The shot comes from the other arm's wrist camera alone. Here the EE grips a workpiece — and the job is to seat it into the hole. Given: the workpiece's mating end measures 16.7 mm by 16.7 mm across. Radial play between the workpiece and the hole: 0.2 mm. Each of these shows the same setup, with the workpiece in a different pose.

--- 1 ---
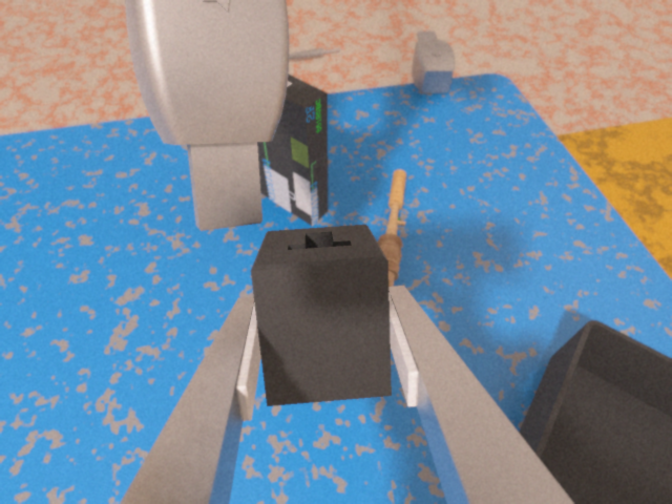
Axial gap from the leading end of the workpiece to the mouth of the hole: 7 mm

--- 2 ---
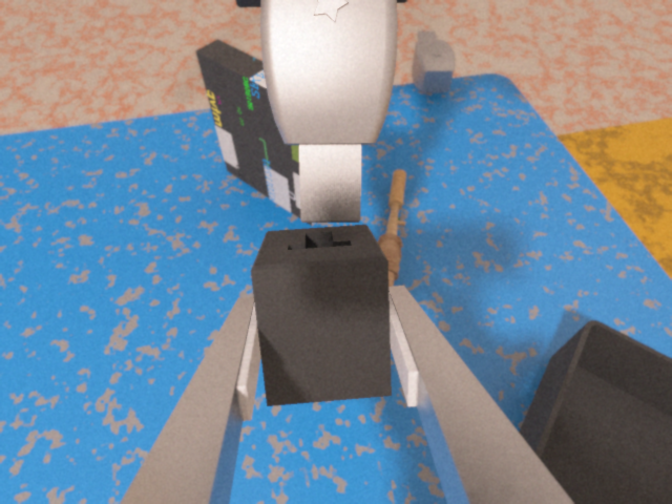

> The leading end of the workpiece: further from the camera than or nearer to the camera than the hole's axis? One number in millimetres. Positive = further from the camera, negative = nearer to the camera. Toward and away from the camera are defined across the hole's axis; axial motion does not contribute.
7
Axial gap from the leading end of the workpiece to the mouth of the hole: 4 mm

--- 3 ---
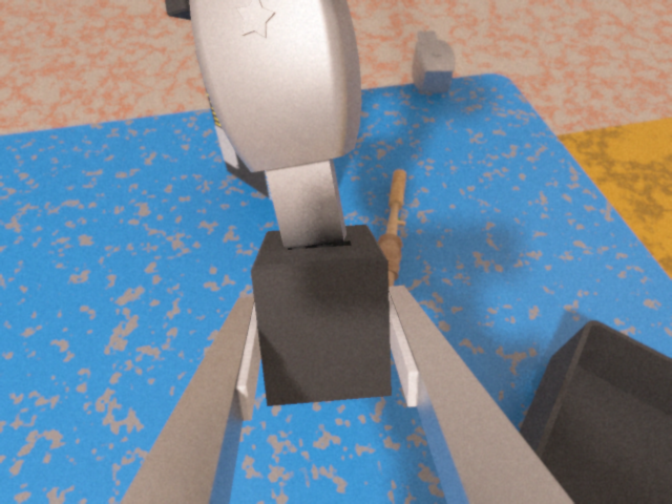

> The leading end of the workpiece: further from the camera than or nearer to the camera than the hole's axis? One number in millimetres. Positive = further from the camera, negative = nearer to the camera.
-2
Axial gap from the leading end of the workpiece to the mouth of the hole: 1 mm

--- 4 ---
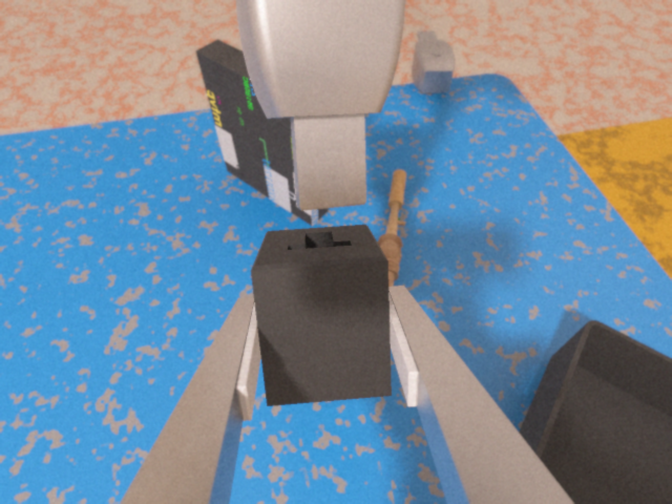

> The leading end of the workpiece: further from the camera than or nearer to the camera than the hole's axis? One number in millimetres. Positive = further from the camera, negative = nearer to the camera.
-8
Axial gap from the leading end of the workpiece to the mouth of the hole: 12 mm

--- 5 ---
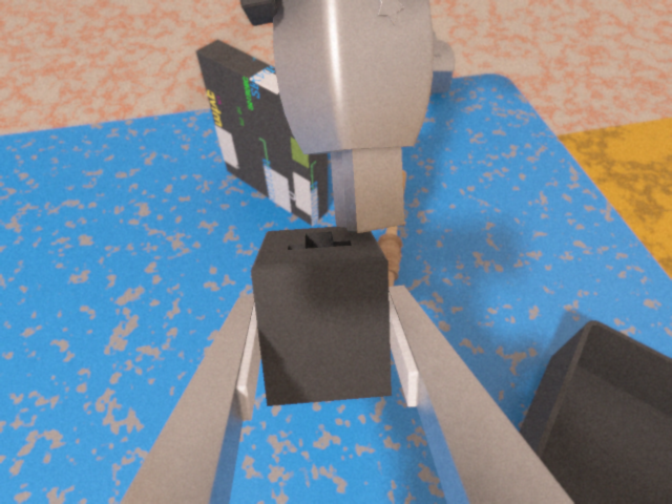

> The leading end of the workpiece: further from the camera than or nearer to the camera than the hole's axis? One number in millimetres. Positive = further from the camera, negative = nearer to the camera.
1
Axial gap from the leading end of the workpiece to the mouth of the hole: 3 mm

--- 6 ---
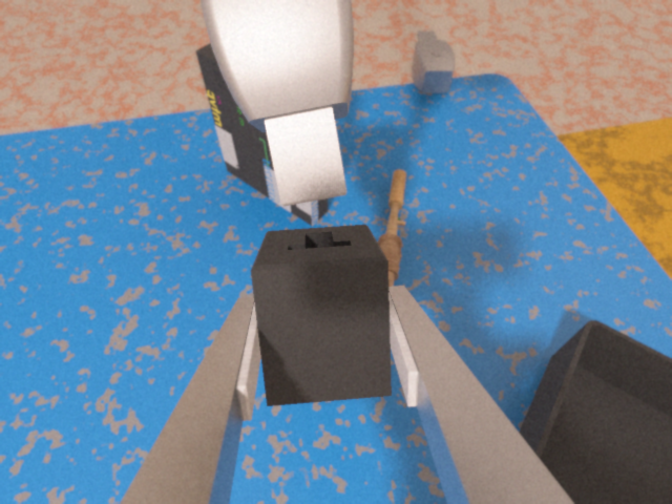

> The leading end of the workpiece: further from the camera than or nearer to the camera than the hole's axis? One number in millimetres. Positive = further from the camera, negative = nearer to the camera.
-5
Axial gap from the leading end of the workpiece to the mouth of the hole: 12 mm

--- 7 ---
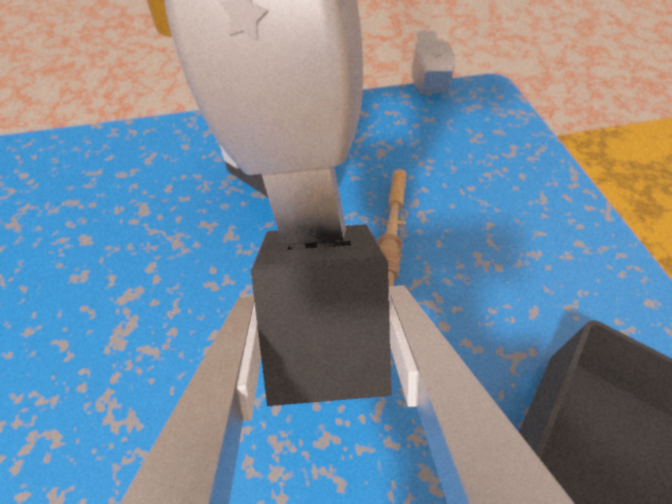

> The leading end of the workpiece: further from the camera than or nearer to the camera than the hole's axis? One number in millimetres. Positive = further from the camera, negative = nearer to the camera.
-4
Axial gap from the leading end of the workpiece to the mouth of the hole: 5 mm

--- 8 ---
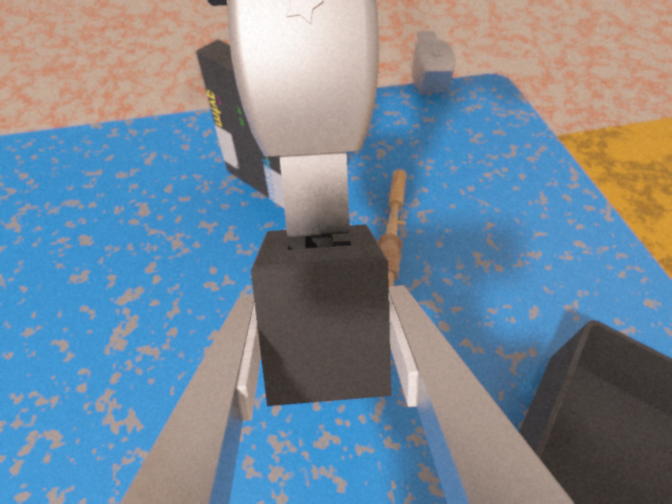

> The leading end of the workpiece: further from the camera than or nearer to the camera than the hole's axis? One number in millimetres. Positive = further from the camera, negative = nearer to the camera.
0
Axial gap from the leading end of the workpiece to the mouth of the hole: 3 mm
